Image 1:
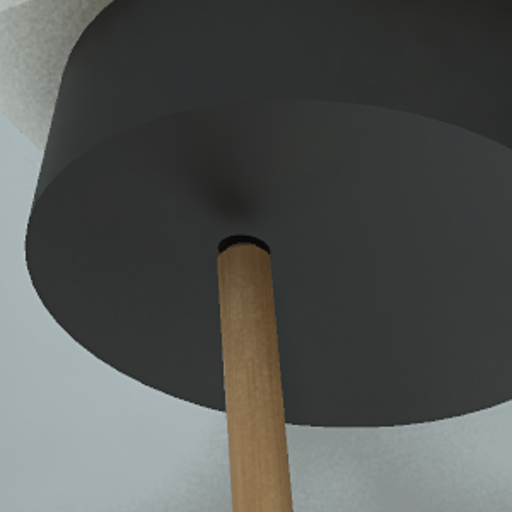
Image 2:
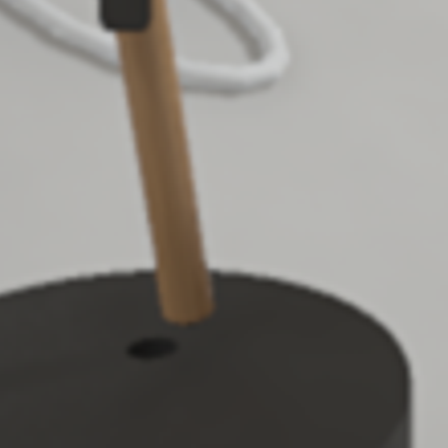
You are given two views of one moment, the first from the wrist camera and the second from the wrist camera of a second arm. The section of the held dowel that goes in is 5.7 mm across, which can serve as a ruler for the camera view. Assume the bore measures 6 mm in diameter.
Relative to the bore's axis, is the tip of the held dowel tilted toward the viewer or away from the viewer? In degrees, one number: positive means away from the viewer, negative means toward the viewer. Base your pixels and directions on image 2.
+8
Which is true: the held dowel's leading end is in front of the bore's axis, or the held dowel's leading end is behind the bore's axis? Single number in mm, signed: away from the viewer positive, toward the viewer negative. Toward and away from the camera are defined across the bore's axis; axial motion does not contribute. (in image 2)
0
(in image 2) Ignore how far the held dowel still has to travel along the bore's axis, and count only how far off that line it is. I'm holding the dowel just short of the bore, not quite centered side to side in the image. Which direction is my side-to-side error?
Rightward.
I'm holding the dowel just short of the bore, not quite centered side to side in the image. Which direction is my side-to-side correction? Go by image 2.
Leftward.
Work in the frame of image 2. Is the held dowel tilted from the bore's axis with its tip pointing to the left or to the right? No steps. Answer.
right
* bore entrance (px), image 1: [244, 249]
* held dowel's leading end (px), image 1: [242, 252]
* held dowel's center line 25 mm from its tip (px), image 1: [260, 486]
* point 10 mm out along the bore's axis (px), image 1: [237, 329]
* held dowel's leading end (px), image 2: [189, 315]
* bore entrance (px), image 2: [152, 348]
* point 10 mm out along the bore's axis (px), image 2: [141, 266]
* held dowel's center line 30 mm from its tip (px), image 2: [148, 68]
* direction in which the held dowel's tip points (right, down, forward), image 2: [0.15, 0.75, 0.64]
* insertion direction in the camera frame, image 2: [0.12, 0.84, 0.53]
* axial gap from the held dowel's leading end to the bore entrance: 3 mm
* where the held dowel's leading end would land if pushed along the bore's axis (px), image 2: [192, 342]
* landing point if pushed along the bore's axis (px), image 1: [245, 226]
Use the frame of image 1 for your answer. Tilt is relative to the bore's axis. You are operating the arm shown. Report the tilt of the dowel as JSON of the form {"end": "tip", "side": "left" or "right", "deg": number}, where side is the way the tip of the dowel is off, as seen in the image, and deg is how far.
{"end": "tip", "side": "left", "deg": 8}
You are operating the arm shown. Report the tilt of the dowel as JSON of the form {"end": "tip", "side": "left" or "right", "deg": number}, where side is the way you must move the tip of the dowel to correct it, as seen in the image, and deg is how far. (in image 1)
{"end": "tip", "side": "right", "deg": 8}
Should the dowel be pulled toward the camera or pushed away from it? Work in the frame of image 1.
pushed
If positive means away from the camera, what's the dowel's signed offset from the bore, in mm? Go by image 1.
-5 mm
